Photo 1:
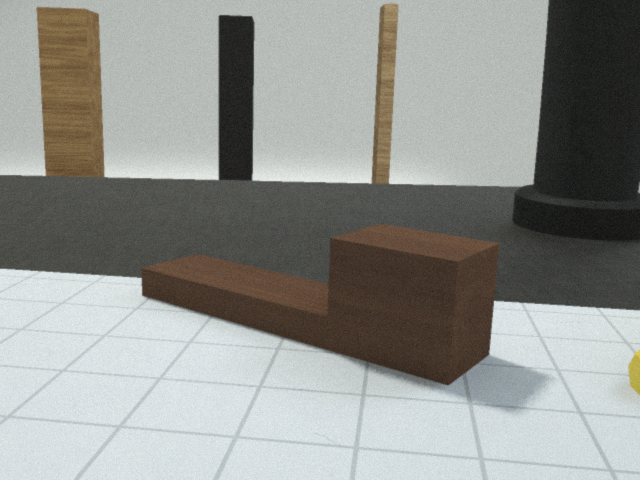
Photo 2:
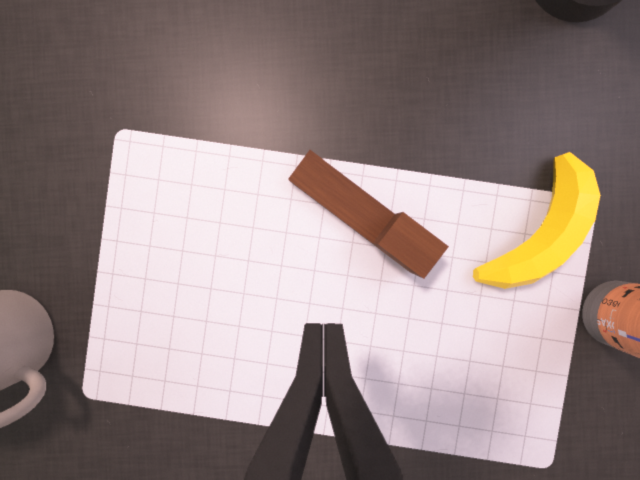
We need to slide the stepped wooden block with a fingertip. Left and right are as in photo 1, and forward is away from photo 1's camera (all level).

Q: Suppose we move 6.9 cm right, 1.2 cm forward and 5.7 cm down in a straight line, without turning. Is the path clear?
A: Yes.
